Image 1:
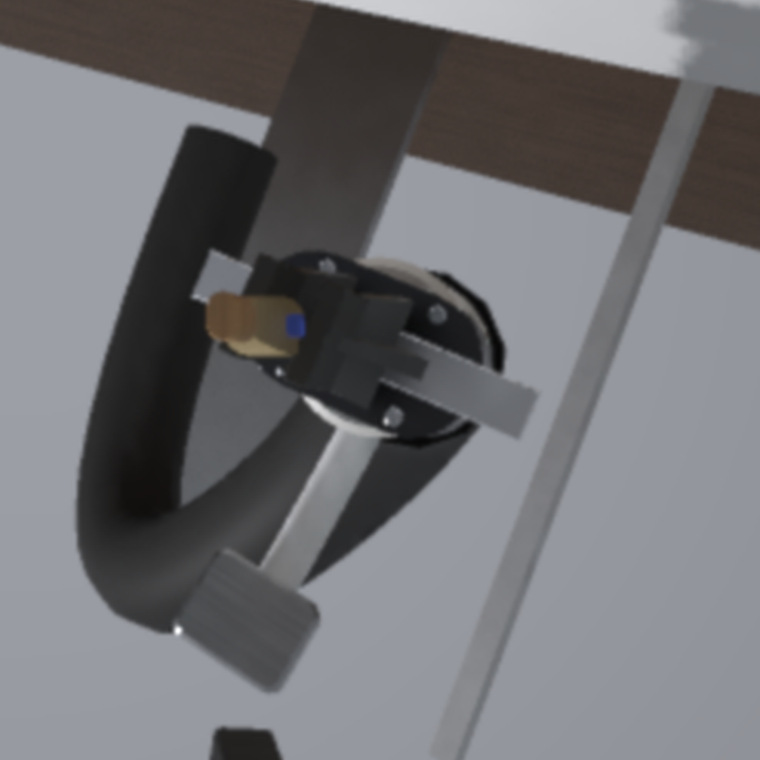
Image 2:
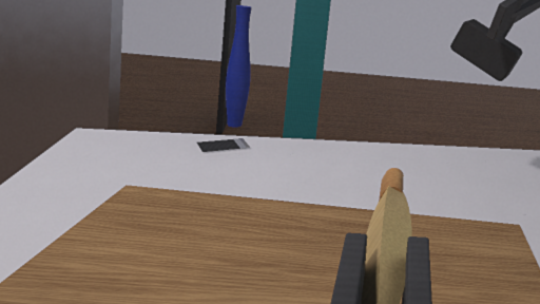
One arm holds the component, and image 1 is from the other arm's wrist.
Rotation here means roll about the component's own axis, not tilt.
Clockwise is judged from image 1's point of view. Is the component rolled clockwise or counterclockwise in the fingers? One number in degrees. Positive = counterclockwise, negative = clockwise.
25

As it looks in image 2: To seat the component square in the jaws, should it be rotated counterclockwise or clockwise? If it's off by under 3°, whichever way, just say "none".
counterclockwise
